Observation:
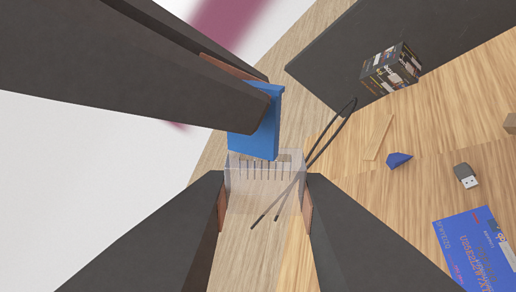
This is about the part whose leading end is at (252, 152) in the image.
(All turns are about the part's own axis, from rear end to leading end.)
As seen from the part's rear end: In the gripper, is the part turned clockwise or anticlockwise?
clockwise
